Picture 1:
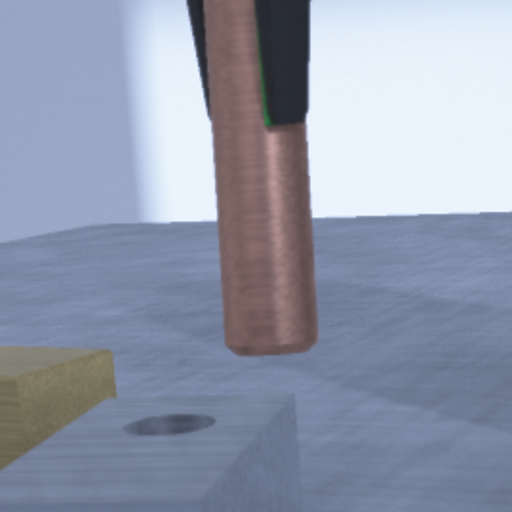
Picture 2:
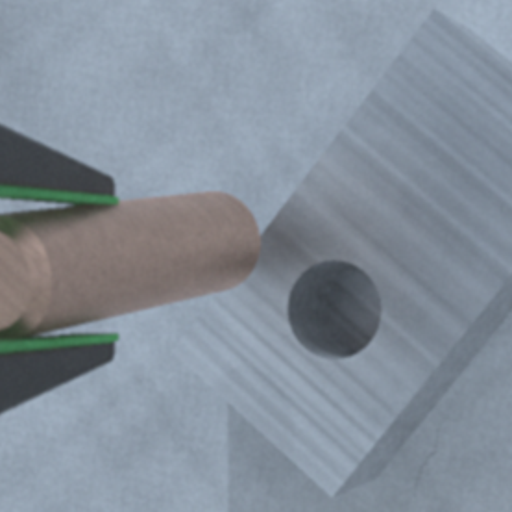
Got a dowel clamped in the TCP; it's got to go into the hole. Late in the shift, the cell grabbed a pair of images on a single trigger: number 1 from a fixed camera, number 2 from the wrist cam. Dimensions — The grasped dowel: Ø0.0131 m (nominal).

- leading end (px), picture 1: [272, 352]
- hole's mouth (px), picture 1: [169, 424]
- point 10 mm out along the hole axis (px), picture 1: [163, 355]
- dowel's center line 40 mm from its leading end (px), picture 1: [255, 59]
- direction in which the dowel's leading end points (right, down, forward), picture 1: [0.06, 0.99, 0.11]
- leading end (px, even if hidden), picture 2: [219, 240]
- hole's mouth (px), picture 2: [334, 309]
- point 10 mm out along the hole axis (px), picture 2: [309, 311]
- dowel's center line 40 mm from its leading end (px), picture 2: [58, 268]
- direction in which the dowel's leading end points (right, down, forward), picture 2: [0.34, -0.09, 0.94]
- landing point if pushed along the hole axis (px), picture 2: [246, 241]
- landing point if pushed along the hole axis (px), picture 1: [277, 420]
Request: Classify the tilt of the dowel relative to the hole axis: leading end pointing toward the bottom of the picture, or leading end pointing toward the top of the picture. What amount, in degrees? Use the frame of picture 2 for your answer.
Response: up, 5°
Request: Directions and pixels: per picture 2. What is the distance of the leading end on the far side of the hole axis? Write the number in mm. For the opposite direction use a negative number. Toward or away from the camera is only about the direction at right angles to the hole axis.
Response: 12.5
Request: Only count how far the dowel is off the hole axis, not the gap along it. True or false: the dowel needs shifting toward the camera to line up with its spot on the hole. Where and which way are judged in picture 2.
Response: True
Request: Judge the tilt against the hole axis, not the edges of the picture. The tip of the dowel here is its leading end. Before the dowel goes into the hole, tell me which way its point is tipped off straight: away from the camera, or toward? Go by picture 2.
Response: Toward
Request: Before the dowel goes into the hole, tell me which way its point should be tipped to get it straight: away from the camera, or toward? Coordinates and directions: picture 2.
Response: Away
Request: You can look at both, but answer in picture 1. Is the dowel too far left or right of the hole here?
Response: right
